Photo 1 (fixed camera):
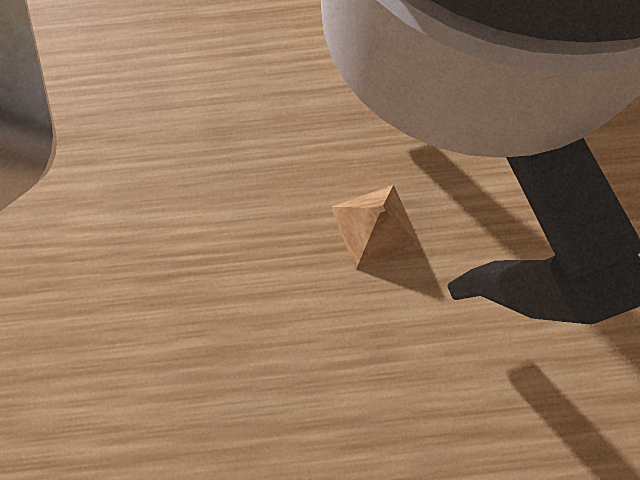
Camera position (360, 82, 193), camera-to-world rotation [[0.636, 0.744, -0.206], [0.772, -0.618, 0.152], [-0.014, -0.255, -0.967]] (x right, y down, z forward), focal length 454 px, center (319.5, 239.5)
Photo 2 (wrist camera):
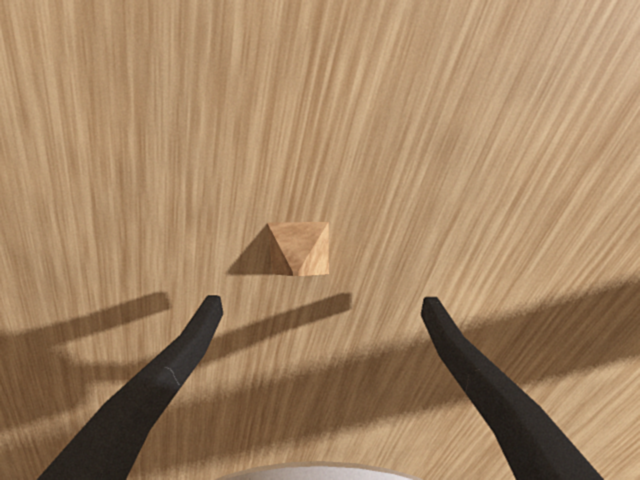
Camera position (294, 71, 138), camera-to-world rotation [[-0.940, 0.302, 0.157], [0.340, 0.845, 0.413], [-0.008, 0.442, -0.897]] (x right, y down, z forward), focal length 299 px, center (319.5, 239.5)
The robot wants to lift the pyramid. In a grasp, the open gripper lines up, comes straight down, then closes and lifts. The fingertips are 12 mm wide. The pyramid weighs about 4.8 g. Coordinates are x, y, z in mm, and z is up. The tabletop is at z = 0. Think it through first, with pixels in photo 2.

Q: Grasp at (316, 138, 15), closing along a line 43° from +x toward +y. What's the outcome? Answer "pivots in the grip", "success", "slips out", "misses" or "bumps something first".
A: Open fingertips: (285, 328) and (380, 170)
Their height above the table: 15 mm
Way in: clear.
The fingers overlap it by 4 mm from their tips.
They meet a corner or a slope.
That's too steep for friction to hold.
Answer: slips out
